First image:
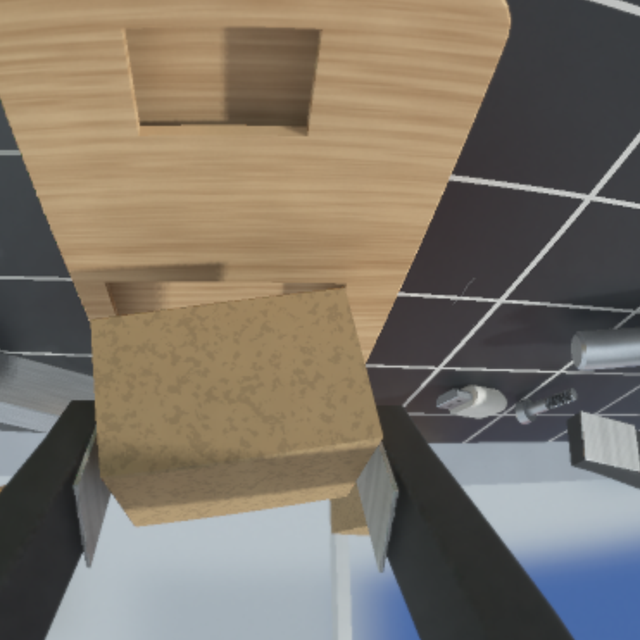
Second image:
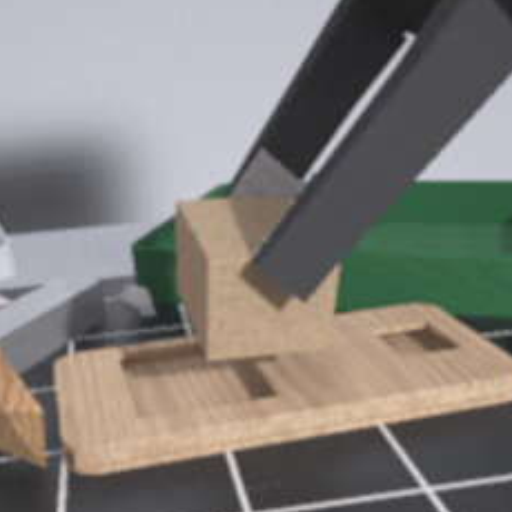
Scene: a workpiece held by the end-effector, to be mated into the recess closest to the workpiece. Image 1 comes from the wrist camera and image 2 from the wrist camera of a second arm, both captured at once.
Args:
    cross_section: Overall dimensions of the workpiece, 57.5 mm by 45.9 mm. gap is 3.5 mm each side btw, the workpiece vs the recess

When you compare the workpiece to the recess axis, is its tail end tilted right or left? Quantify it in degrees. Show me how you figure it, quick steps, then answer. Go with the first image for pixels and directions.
Leading end at (220, 348)
30 mm back along its center line: (238, 461)
If it were straight, that would be at (219, 465)
The difference has a component of 19.0 px right
At about 4.26 px/mm, that's 19.0 / 4.26 = 4.5 mm
Its tail end leans asin(4.5 / 30) = 9° that way, so its leading end points left
Final answer: right, 9°
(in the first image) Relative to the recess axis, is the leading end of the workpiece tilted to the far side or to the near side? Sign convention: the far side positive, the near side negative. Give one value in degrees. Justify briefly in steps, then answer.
If it were straight, the workpiece would be seen about 66° from end-on
It's seen about 63° from end-on
Its tail end leans 66 - 63 = 3° to the near side, so its leading end points to the far side
Final answer: 3
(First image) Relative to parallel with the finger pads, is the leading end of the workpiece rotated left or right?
left
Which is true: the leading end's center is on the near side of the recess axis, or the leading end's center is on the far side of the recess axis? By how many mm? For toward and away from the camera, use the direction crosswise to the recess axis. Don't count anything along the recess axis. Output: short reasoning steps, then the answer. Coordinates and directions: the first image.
The first image: leading end at (220, 348), recess at (226, 326)
The second image: leading end at (249, 319), recess at (191, 373)
Let g be the gap along the axis, d the offset away from the first image's camera, and s the offset to the right in the first image
s ≈ -1.4 mm
In the first image it looks 5.7 mm out along the axis: 0.9 g + 0.44 d = 5.7
In the second image it looks 24.4 mm across the axis (right is positive): -0.99 d + 0.13 s = 24.4
Solving: g = 18.5 mm, d = -24.8 mm
Final answer: near side, 24.8 mm
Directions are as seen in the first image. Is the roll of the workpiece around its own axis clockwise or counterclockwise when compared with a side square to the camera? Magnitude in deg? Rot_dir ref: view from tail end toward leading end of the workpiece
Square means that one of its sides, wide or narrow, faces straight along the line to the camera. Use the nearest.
clockwise, 3°
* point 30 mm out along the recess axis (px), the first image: (225, 422)
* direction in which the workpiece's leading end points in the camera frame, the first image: [-0.15, -0.88, 0.45]
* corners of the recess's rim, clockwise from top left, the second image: (116, 354), (236, 336), (278, 395), (136, 419)
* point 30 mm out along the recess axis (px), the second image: (184, 299)
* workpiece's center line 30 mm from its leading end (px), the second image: (252, 244)
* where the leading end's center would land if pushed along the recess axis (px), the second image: (251, 363)
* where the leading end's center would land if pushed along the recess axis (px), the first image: (221, 285)
